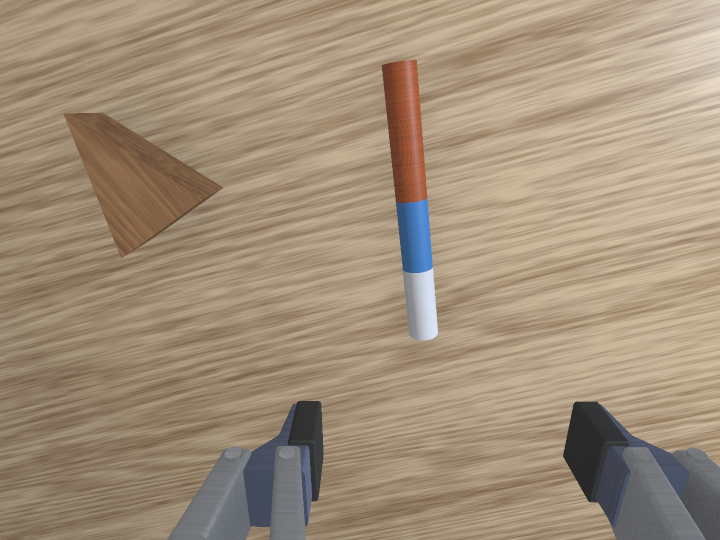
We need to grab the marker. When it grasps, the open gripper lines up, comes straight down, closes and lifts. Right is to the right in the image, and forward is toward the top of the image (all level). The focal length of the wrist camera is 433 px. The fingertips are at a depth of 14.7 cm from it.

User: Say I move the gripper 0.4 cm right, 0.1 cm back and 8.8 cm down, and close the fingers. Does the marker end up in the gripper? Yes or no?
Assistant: No

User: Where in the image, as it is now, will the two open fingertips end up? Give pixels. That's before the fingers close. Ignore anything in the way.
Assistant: (345, 315) and (501, 315)

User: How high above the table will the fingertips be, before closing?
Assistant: 1.9 cm

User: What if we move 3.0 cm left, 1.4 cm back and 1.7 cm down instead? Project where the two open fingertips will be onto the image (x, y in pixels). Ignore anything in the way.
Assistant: (250, 427) and (464, 427)

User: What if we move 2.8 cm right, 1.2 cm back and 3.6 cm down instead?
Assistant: (396, 392) and (591, 393)

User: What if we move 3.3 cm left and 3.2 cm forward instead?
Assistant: (215, 346) and (479, 346)

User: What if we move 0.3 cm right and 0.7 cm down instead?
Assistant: (331, 415) and (565, 415)
